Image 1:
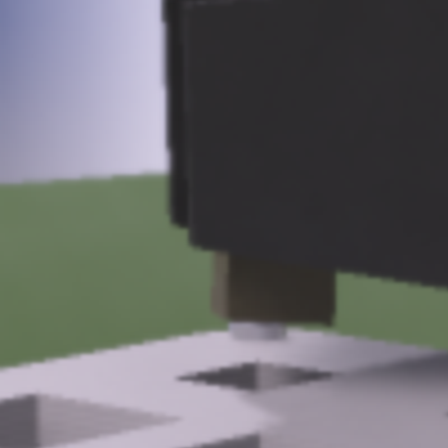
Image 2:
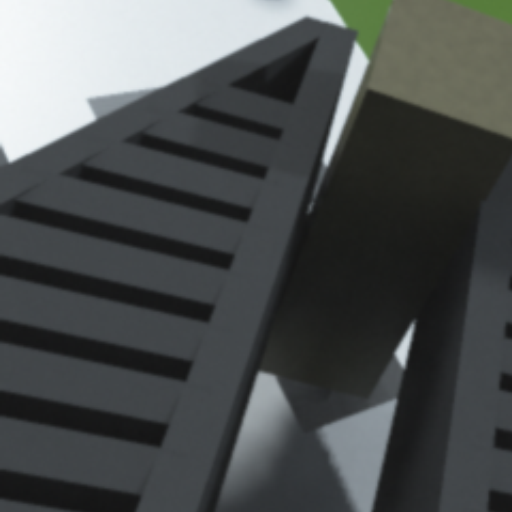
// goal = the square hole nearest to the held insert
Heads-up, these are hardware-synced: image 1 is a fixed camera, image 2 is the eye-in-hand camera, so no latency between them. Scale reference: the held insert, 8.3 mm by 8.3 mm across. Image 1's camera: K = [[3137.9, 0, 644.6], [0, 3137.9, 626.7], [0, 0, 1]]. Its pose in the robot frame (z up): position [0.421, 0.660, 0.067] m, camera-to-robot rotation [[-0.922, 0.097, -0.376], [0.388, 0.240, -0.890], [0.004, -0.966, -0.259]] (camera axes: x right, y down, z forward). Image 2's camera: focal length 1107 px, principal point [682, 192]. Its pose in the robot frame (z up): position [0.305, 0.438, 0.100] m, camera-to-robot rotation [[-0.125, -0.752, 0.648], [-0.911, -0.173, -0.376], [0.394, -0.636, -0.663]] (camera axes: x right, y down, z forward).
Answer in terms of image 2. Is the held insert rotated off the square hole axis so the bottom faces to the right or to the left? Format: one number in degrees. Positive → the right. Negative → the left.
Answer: -3.8
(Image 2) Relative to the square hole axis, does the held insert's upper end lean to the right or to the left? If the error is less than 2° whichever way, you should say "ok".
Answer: Right
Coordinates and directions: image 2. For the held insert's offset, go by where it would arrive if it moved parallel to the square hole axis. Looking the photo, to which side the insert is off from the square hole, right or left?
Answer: Left
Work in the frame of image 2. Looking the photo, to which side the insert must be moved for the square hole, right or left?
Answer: Right
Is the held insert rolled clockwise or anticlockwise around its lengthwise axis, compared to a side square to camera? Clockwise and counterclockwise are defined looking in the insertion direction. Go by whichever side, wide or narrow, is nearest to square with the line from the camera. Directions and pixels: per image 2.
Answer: Anticlockwise
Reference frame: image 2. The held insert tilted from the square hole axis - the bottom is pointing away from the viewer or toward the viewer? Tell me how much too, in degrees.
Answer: Away, 4.8°
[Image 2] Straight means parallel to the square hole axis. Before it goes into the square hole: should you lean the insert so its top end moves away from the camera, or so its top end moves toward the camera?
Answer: away
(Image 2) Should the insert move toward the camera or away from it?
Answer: away
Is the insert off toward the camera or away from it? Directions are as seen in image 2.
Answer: toward
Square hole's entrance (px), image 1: [257, 376]
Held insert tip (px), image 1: [271, 318]
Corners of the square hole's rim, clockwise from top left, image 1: [170, 378], [256, 361], [344, 374], [258, 392]
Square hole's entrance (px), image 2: [335, 362]
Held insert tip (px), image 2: [325, 336]
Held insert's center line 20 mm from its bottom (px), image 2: [397, 187]
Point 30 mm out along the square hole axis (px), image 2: [427, 99]
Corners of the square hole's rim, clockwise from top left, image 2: [252, 333], [363, 299], [416, 391], [304, 433]
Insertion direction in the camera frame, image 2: [-0.39, 0.64, 0.66]
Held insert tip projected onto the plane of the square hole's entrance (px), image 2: [314, 369]
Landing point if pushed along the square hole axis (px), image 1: [273, 379]
